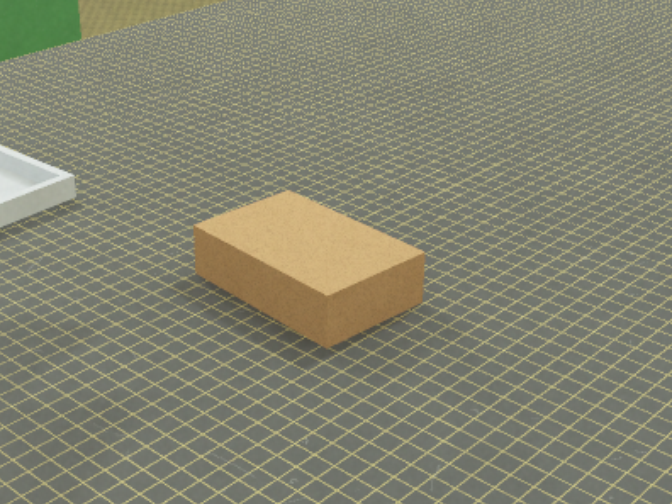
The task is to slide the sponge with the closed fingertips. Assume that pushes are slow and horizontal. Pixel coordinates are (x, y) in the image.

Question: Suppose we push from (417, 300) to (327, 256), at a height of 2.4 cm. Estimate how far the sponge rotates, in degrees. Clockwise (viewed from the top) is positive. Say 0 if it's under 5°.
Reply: 0
